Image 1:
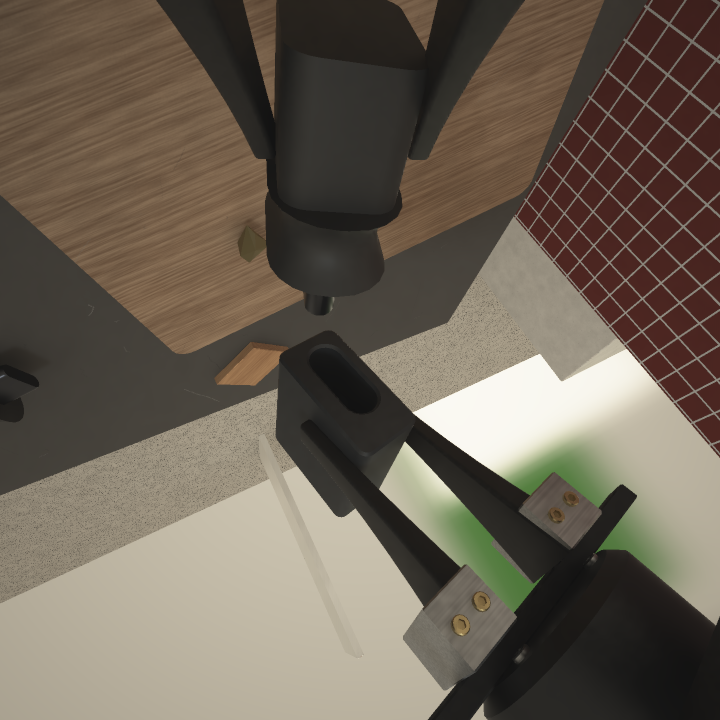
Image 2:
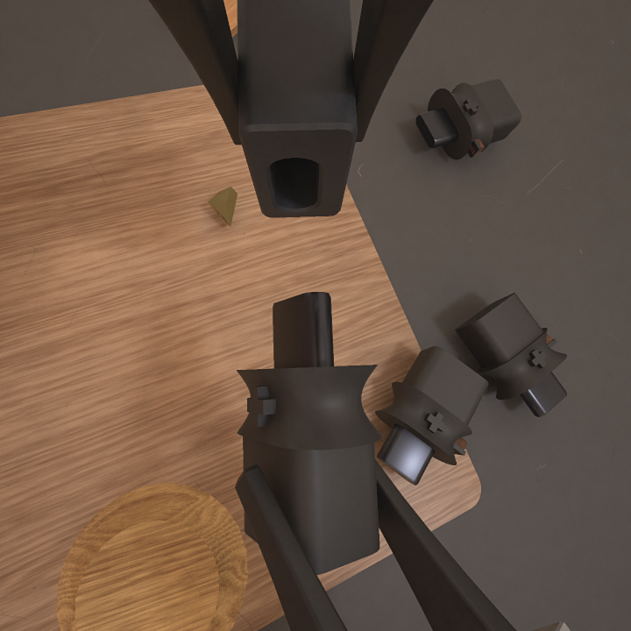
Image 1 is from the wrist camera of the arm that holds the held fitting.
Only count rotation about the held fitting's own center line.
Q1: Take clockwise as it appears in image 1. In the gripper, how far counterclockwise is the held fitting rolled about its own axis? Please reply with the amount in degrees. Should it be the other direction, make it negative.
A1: 7

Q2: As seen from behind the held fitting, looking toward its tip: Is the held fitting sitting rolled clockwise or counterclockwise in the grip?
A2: counterclockwise

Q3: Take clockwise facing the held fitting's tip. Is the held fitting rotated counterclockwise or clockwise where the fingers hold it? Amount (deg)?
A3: clockwise, 7°
